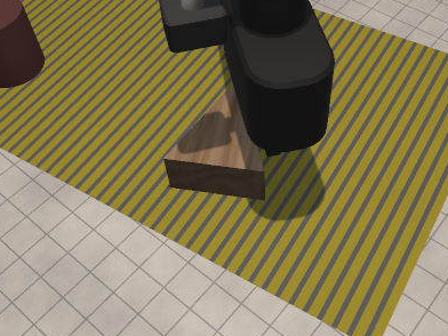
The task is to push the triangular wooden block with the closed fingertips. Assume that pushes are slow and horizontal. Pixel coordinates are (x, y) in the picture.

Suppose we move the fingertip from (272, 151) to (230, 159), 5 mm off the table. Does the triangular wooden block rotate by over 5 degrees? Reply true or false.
false
